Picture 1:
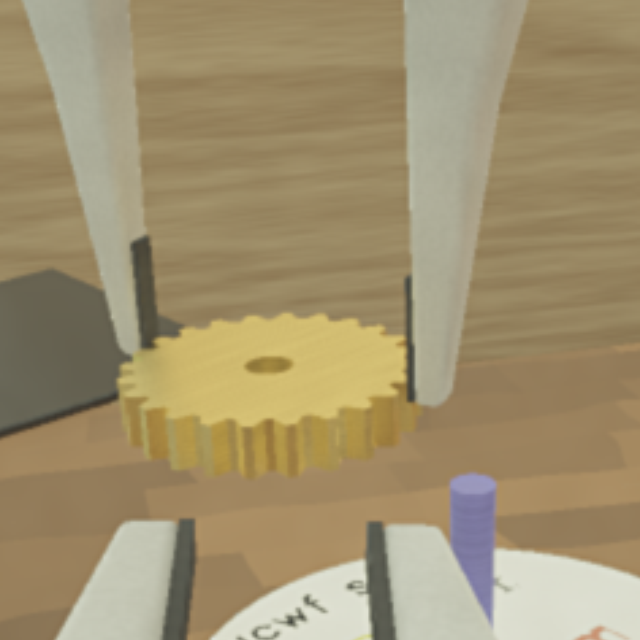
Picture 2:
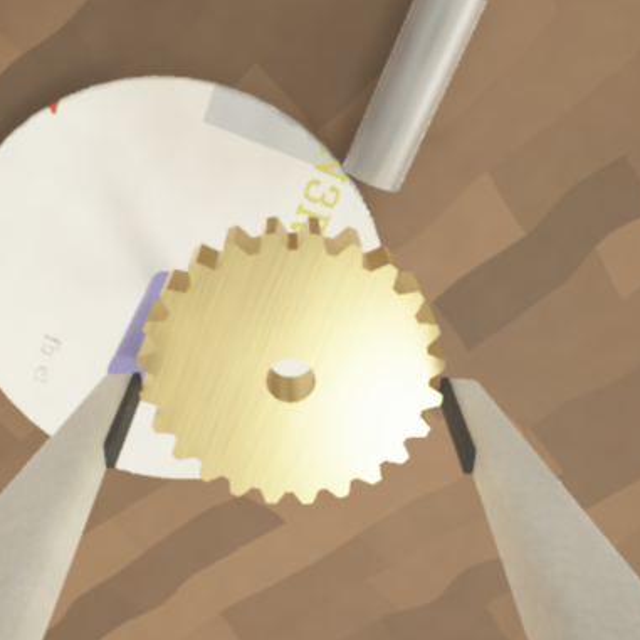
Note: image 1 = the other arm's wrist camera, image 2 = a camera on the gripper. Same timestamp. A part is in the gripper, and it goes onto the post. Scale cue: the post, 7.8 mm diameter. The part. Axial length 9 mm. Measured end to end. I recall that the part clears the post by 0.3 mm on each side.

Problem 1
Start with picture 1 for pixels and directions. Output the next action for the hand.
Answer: Move the part 34 mm to the right and 5 mm nearer to the camera. Then push it straight on.
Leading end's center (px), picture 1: [272, 413]
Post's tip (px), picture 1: [472, 484]
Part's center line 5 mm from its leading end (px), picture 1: [270, 387]
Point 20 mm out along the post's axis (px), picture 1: [473, 376]
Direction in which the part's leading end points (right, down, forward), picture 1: [0.06, 0.91, 0.42]
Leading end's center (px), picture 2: [290, 356]
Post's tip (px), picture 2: [126, 373]
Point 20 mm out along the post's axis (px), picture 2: [102, 429]
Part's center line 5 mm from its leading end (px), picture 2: [290, 369]
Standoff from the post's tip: 12 mm
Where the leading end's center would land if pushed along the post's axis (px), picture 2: [291, 327]
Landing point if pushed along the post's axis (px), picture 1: [275, 475]
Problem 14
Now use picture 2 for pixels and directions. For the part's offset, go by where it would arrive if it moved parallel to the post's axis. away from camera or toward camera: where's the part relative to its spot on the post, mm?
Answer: toward camera, 18 mm
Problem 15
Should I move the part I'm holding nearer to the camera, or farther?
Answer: I should move it farther.
